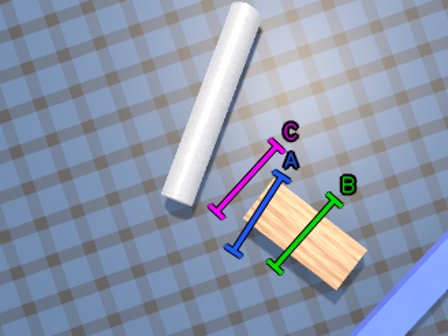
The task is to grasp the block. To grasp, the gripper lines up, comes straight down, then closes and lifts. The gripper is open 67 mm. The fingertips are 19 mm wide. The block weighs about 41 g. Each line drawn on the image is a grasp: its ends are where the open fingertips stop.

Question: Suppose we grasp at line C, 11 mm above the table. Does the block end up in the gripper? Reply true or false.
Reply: false
